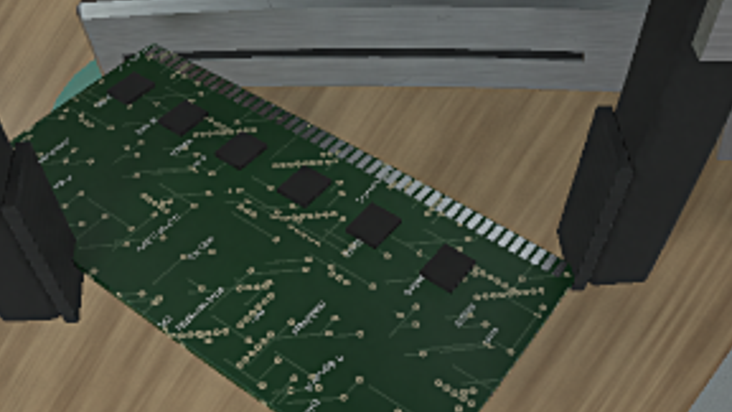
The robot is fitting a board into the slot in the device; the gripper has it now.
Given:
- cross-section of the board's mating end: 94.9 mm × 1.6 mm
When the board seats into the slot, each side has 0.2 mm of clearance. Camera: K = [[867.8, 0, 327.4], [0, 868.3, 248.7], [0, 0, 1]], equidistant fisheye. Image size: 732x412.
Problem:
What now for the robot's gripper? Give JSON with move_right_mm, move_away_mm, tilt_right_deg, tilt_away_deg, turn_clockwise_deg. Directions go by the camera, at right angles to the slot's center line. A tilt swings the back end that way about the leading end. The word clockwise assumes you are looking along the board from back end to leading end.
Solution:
{"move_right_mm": -3.5, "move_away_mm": 3.0, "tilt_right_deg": 29, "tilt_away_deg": 0, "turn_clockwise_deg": -8}
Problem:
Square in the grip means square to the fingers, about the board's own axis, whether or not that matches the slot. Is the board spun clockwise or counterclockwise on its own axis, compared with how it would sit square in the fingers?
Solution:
clockwise
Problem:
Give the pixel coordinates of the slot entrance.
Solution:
[341, 53]
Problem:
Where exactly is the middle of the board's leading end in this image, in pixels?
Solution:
[341, 142]
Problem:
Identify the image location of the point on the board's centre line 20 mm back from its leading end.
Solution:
[267, 206]
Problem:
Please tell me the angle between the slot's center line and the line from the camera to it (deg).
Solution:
41.1°
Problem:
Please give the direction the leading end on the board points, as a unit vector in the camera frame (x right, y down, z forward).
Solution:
[0.61, -0.59, 0.52]
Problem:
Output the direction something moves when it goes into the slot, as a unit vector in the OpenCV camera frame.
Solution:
[0.16, -0.79, 0.59]
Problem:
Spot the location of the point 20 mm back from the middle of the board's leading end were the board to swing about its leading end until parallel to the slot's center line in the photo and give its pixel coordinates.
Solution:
[323, 230]
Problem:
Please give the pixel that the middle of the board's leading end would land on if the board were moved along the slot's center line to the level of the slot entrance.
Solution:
[361, 46]
